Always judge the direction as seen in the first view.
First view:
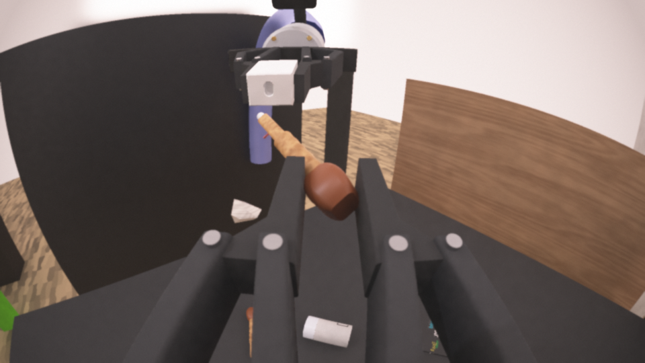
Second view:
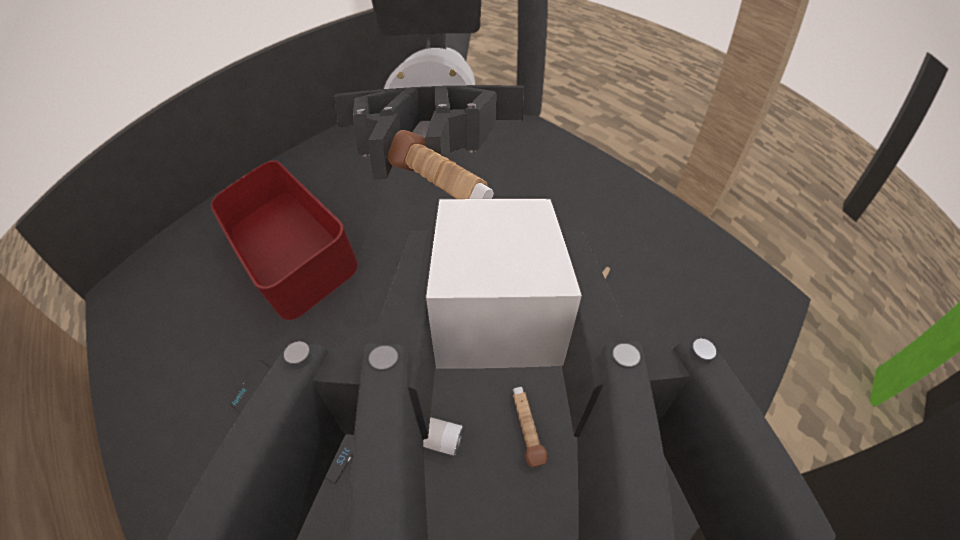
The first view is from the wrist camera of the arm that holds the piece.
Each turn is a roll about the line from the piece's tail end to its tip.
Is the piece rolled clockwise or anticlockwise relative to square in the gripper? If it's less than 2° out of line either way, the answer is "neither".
Anticlockwise

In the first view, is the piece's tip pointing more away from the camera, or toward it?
Away
